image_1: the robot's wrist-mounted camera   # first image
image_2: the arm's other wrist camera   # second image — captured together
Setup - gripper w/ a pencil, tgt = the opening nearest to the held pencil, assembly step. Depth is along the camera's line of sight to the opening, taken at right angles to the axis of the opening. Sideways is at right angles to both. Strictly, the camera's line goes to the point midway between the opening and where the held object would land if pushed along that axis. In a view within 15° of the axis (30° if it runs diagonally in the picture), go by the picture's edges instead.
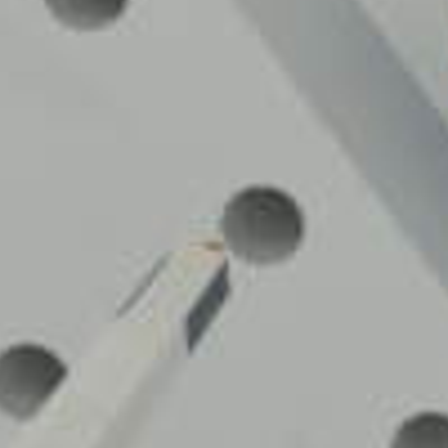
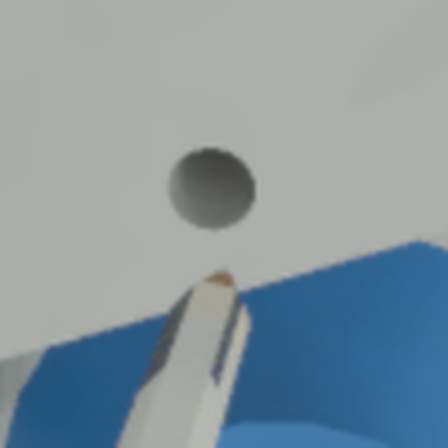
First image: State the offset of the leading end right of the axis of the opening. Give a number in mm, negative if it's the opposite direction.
-3.0

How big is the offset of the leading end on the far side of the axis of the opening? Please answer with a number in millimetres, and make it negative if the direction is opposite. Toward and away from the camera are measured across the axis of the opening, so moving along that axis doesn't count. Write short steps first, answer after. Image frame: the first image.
The first image: leading end at (219, 243), opening at (262, 225)
The second image: leading end at (225, 269), opening at (211, 189)
Let g be the gap along the axis, d the offset away from the first image's camera, and s the offset to the right in the first image
s ≈ -3.0 mm
In the first image it looks 3.6 mm out along the axis: 0.33 g + 0.94 d + 0.02 s = 3.6
In the second image it looks 6.4 mm out along the axis: 0.34 g - 0.31 d + 0.89 s = 6.4
Solving: g = 22.9 mm, d = -4.1 mm
Answer: -4.1

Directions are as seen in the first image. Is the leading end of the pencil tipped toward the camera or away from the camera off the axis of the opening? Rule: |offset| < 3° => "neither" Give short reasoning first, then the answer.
If it were straight, the pencil would be seen about 20° from end-on
It's seen about 18° from end-on
Its tail end leans 20 - 18 = 2° toward the camera, so its leading end points away from the camera
Answer: neither

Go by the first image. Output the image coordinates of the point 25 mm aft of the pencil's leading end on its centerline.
(167, 316)

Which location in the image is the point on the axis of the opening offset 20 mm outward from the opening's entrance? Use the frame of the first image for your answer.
(230, 283)

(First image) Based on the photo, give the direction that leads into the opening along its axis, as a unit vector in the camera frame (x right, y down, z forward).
[-0.04, -0.19, 0.98]

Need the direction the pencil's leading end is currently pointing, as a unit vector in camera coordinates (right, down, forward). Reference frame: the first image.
[-0.04, -0.14, 0.99]

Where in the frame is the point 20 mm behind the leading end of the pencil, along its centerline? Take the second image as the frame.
(199, 347)

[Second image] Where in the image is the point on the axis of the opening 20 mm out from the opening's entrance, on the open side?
(178, 248)

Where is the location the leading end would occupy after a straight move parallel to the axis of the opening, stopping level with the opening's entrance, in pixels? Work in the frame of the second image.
(259, 199)

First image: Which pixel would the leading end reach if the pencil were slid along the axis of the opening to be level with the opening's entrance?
(257, 181)

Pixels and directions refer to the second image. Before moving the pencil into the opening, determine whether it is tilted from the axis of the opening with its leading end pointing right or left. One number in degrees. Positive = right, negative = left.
-3

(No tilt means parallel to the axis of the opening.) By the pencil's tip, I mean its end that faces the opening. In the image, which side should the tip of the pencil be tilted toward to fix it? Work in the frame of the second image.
Right

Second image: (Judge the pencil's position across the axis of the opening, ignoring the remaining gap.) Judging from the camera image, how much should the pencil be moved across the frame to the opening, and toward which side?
5.0 mm toward the left

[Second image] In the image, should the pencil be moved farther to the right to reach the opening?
No
